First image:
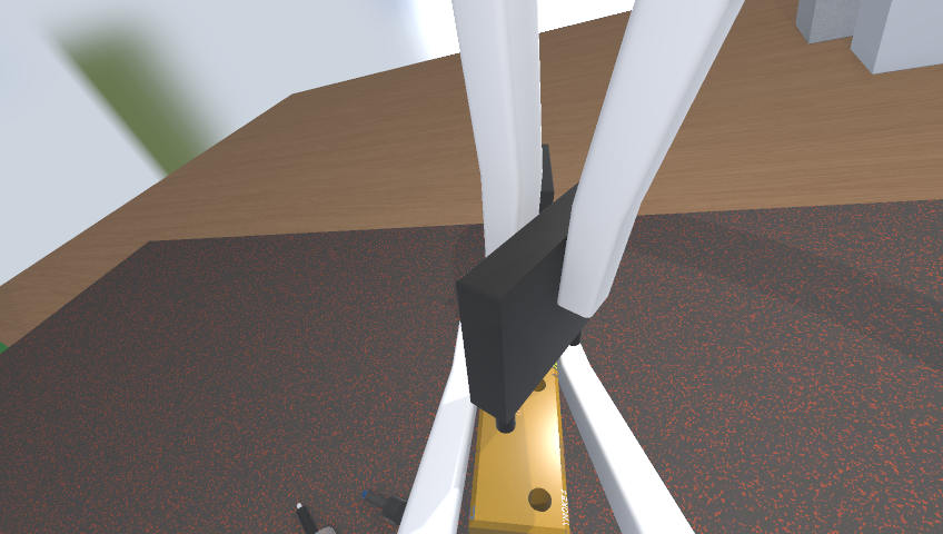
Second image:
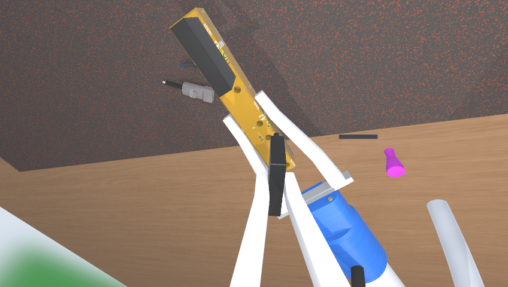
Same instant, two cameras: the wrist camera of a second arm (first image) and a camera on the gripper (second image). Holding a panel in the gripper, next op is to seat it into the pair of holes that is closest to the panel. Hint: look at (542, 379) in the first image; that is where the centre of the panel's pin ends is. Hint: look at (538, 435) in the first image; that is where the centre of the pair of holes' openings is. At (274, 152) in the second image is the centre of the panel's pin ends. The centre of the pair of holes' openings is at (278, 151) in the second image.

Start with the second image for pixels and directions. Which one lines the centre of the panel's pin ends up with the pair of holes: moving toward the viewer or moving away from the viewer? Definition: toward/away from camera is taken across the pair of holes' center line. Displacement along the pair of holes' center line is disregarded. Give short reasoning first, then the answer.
The second image: leading end at (274, 152), pair of holes at (278, 151)
The first image: leading end at (542, 379), pair of holes at (538, 435)
Let g be the gap along the axis, d the offset away from the second image's camera, and s the offset to the right in the second image
s ≈ -3.2 mm
In the second image it looks 0.5 mm out along the axis: 0.53 g + 0.85 d + 0.01 s = 0.5
In the first image it looks 15.5 mm out along the axis: 0.54 g - 0.82 d - 0.19 s = 15.5
Solving: g = 14.7 mm, d = -8.5 mm
=> away

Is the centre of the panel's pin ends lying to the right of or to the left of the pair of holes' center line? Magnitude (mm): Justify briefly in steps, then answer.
Leading end at (274, 152), pair of holes at (278, 151)
Gap along the axis ≈ 14.6 mm
Pushed straight in, it lands at (273, 144)
Its miss has a component of 3.2 px to the left
Scale that way ≈ 1.01 px/mm
Offset = 3.2 / 1.01 = 3.2 mm
=> left, 3.2 mm

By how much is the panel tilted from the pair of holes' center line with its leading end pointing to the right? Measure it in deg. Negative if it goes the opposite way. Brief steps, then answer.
Leading end at (274, 152)
50 mm back along its center line: (275, 189)
If it were straight, that would be at (279, 188)
The difference has a component of 4.1 px to the left
At about 1.35 px/mm, that's 4.1 / 1.35 = 3.0 mm
Its tail end leans asin(3.0 / 50) = 3° that way, so its leading end points to the right
=> 3

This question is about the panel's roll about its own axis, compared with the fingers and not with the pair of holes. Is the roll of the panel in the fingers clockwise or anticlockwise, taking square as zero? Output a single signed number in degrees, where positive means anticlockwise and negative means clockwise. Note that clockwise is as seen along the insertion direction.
0

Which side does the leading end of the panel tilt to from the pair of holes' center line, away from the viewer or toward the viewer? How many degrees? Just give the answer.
toward, 1°

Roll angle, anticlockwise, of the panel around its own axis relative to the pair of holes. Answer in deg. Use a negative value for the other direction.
-33

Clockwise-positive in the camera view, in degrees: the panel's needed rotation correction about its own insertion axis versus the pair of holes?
-33°

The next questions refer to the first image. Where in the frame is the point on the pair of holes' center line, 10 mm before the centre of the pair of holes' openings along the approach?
(540, 415)

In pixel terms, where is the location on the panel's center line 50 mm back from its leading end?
(546, 239)

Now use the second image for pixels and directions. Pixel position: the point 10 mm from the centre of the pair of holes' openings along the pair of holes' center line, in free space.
(278, 157)

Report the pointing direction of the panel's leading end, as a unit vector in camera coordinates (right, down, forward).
[0.06, -0.52, 0.85]

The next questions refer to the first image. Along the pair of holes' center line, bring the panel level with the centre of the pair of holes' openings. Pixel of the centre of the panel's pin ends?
(538, 409)

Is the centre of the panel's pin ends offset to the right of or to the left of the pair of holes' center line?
left

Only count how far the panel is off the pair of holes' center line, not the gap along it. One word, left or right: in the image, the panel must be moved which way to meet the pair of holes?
right
